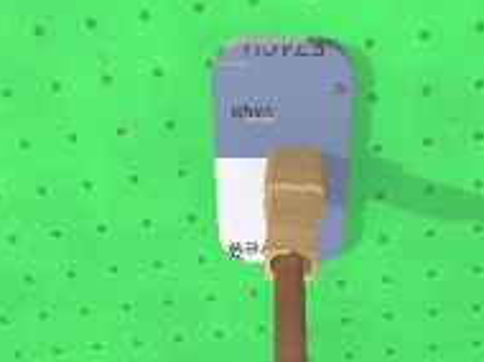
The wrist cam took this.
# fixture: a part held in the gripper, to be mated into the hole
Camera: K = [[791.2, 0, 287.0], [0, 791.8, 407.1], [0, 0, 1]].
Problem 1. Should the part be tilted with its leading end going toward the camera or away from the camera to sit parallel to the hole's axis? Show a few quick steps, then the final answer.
If it were straight, the part would be seen about 29° from end-on
It's seen about 40° from end-on
Its rear end leans 40 - 29 = 11° away from the camera, so its leading end points toward the camera
Answer: away

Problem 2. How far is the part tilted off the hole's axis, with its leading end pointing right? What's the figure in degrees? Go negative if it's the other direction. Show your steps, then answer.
Leading end at (288, 256)
30 mm back along its center line: (290, 340)
If it were straight, that would be at (285, 320)
The difference has a component of 5.5 px right
At about 4.31 px/mm, that's 5.5 / 4.31 = 1.3 mm
Its rear end leans asin(1.3 / 30) = 2° that way, so its leading end points left
Answer: -2

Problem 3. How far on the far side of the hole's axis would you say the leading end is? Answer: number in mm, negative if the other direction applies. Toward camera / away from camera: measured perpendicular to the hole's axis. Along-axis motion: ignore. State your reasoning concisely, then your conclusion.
Leading end at (288, 256), hole at (290, 265)
Gap along the axis ≈ 2.5 mm
Pushed straight in, it lands at (289, 251)
Its miss has a component of 13.5 px toward the camera
Scale that way ≈ 3.4 px/mm
Offset = 13.5 / 3.4 = 4.0 mm
Answer: -4.0

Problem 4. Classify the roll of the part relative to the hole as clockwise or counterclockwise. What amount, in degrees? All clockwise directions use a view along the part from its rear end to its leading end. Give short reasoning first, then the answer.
Across its leading end, its midline runs from (280, 260) to (297, 252)
Matched to the hole, that would run from (279, 256) to (298, 256)
So it's rolled about 32° counterclockwise
Answer: 32° counterclockwise
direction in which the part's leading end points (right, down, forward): [-0.01, -0.78, 0.63]
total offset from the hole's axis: 4.0 mm
